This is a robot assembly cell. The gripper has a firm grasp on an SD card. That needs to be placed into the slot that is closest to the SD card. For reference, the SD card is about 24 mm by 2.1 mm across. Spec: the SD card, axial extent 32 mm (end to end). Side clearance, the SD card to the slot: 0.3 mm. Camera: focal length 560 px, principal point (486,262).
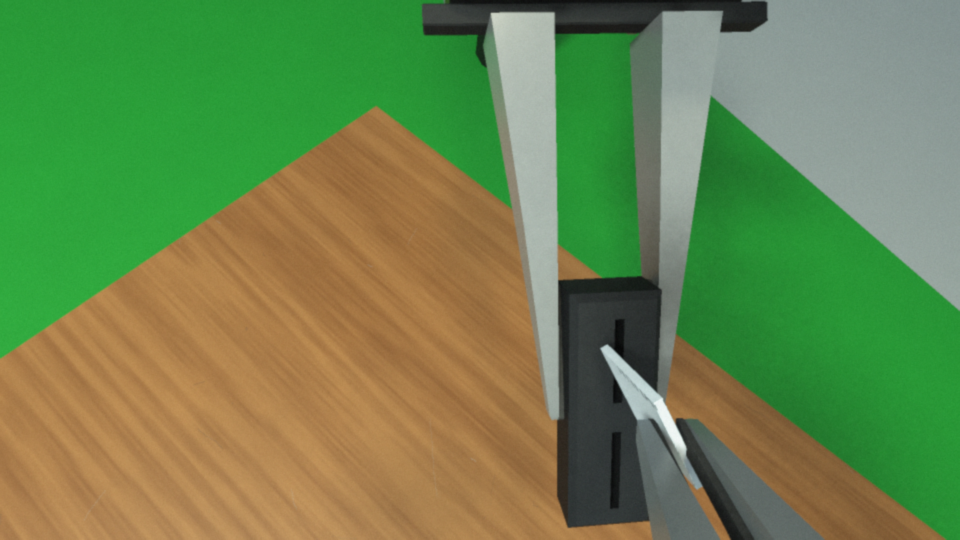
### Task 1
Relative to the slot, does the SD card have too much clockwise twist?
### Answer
No.
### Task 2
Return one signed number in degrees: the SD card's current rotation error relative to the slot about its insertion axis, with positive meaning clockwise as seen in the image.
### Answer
-27
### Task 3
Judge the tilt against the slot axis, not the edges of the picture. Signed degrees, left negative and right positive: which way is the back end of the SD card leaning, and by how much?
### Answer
+4°
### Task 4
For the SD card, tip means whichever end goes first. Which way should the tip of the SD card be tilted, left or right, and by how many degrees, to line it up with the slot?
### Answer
Right, 4 degrees
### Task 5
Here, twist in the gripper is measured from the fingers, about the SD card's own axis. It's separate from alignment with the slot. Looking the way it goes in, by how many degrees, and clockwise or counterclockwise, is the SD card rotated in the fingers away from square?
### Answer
It's rotated 27° counterclockwise away from square.
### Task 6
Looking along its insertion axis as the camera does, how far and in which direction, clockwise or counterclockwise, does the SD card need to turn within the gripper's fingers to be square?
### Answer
It needs to turn 27° clockwise in the fingers.
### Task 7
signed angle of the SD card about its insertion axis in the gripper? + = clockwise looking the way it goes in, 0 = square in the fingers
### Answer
-27°
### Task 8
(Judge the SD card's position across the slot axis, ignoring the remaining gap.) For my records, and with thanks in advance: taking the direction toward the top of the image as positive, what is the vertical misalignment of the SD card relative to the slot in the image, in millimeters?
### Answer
-3.7 mm
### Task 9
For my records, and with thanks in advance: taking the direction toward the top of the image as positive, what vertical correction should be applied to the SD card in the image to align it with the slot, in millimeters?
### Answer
+3.7 mm
